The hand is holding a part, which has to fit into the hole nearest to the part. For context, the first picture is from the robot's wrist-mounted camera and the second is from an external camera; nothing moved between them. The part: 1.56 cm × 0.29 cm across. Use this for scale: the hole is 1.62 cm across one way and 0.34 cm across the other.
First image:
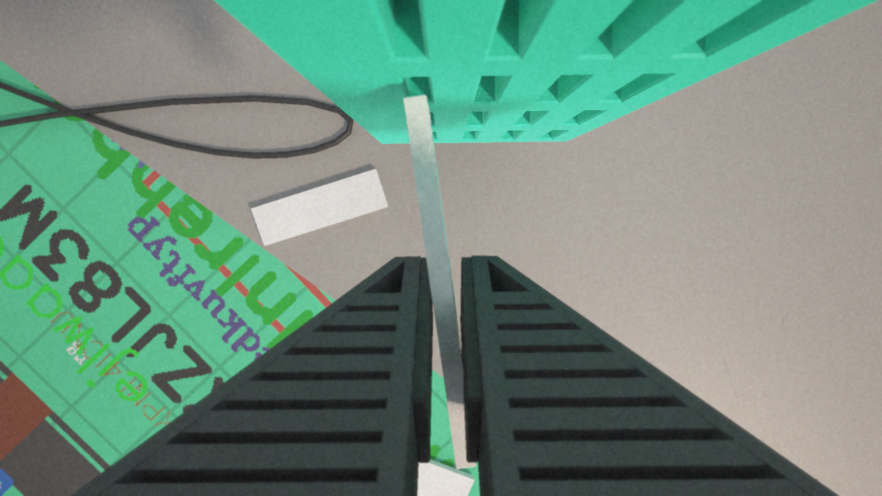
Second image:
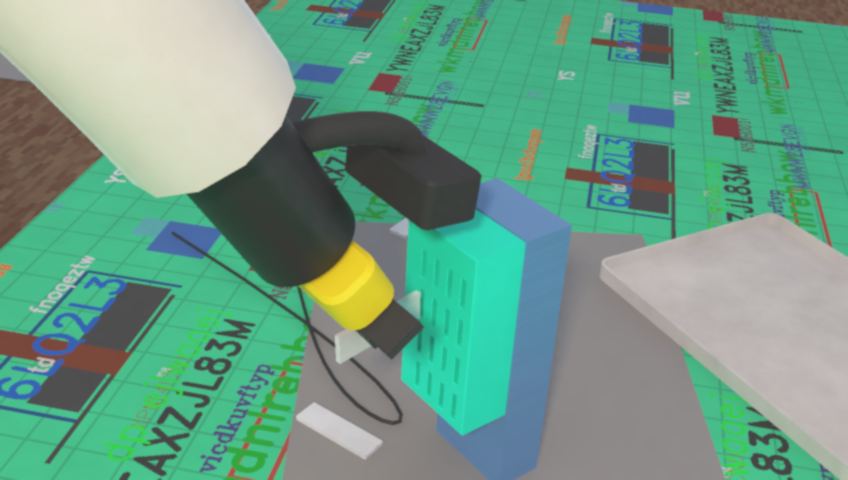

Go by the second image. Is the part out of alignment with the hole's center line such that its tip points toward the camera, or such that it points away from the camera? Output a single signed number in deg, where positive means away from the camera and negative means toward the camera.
+3.4
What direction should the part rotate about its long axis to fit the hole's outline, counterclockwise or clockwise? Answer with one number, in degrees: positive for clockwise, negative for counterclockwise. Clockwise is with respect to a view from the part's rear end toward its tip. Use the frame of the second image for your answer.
+0.1
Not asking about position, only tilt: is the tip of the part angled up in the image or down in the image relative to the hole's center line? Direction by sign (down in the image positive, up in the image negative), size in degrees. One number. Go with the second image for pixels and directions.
-6.7
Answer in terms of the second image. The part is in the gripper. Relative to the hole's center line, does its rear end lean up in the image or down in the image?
down
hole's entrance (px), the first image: (418, 92)
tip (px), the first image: (418, 105)
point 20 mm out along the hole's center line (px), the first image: (420, 231)
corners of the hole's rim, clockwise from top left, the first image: (401, 77), (428, 77), (431, 104), (410, 104)
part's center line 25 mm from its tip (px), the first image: (441, 273)
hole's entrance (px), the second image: (421, 302)
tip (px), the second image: (418, 303)
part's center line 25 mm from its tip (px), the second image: (380, 325)
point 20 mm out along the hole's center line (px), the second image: (388, 315)
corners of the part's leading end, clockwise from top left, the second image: (416, 290), (420, 292), (420, 317), (416, 315)
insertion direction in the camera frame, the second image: [0.80, -0.28, 0.53]
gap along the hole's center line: 1.7 mm
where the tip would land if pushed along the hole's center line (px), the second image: (421, 302)
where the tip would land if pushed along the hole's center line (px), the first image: (417, 93)
